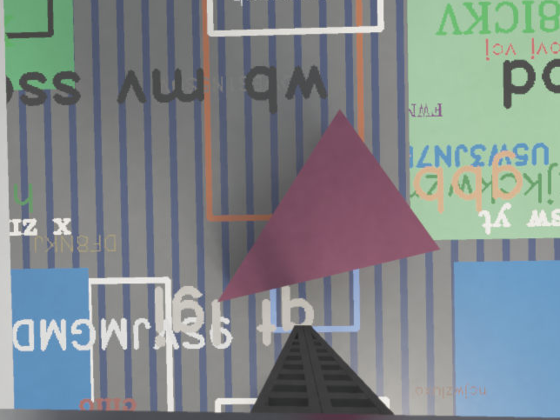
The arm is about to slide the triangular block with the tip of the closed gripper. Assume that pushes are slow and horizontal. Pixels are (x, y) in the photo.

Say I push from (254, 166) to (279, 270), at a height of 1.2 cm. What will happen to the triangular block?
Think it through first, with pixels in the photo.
In the photo, it goes mostly down.
The center of mass is at (326, 219).
The push's line passes left of the center of mass.
Pushing down, left of the center of mass, turns it counterclockwise.
Answer: It slides, and turns counterclockwise by about 30° (seen from above).
